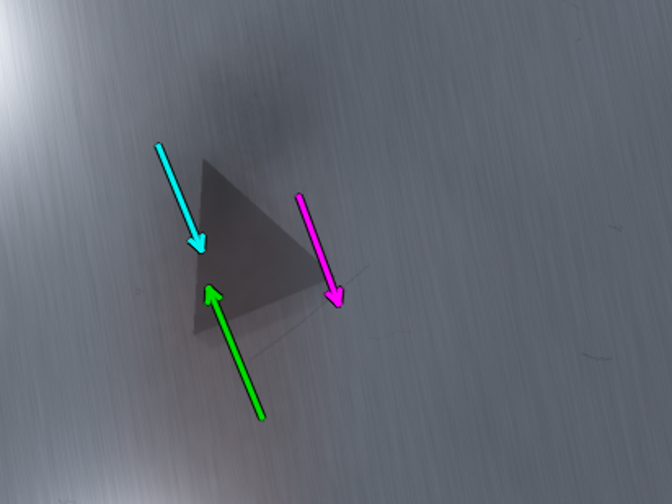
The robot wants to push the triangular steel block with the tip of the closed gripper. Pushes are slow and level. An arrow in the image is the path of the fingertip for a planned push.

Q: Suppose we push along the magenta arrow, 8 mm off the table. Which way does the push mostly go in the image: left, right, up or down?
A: down

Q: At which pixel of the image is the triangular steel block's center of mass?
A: [243, 257]

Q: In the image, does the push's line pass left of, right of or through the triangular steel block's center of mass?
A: Right of it

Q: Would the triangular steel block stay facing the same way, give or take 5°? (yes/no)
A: no
